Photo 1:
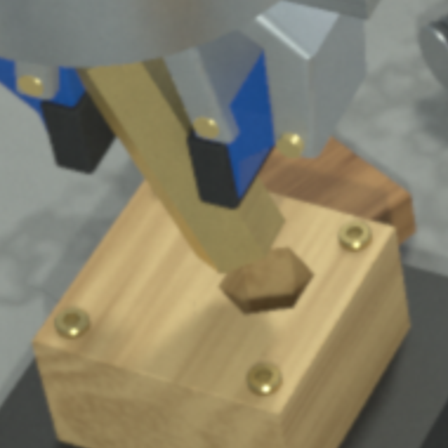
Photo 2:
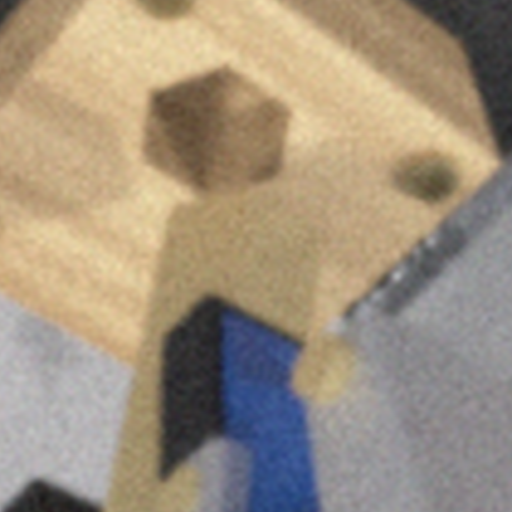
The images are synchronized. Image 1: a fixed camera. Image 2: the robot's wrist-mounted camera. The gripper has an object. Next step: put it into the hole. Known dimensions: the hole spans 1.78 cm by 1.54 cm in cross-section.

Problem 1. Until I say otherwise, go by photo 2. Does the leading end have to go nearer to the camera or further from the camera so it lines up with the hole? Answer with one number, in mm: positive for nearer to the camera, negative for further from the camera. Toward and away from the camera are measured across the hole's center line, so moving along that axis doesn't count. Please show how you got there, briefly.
Photo 2: leading end at (242, 243), hole at (215, 135)
Photo 1: leading end at (241, 238), hole at (266, 280)
Let g be the gap along the axis, d the offset away from photo 2's camera, and s the offset to the right in photo 2
s ≈ 2.6 mm
In photo 2 it looks 10.8 mm out along the axis: 0.54 g + 0.84 d - 0.01 s = 10.8
In photo 1 it looks 8.2 mm out along the axis: 0.68 g - 0.06 d - 0.73 s = 8.2
Solving: g = 15.1 mm, d = 3.2 mm
So: 3.2
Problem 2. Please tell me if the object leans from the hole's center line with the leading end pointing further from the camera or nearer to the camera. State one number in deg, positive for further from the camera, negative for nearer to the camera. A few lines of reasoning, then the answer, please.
Leading end at (242, 243)
10 mm back along its center line: (228, 327)
If it were straight, that would be at (244, 308)
The difference has a component of 22.8 px further from the camera
At about 8.08 px/mm, that's 22.8 / 8.08 = 2.8 mm
Its rear end leans asin(2.8 / 10) = 16° that way, so its leading end points nearer to the camera
So: -16
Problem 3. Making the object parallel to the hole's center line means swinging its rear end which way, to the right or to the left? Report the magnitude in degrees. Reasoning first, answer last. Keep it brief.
Leading end at (242, 243)
10 mm back along its center line: (228, 327)
If it were straight, that would be at (244, 308)
The difference has a component of 17.0 px to the left
At about 10.61 px/mm, that's 17.0 / 10.61 = 1.6 mm
Its rear end leans asin(1.6 / 10) = 9° that way, so its leading end points to the right
So: 9° right
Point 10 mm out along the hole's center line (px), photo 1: (259, 243)
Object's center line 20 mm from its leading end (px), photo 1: (191, 160)
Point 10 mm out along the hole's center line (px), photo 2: (216, 188)
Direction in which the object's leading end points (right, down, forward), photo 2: [0.16, -0.79, 0.60]
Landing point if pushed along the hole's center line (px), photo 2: (240, 159)
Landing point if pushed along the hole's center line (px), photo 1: (252, 294)
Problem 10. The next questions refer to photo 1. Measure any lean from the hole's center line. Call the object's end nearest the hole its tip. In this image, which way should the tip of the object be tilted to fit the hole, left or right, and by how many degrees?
Left, 17 degrees
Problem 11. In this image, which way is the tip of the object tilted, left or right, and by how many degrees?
Right, 17 degrees
